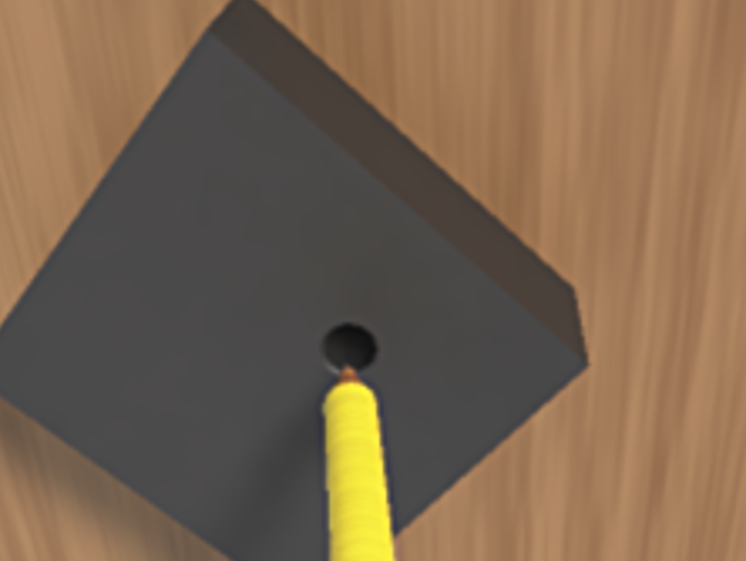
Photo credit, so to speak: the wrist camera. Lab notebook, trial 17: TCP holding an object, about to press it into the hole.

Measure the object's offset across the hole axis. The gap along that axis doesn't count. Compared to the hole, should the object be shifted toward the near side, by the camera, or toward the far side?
Toward the near side, 2.7 mm.
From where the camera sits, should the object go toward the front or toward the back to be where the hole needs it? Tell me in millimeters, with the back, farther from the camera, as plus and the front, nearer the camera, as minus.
-2.7 mm
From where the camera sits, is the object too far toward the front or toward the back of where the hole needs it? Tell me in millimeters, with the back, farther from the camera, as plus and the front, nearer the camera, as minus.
+2.7 mm
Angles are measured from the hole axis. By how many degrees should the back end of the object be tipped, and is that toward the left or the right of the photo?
7°, toward the left.
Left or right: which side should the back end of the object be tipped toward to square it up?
Left
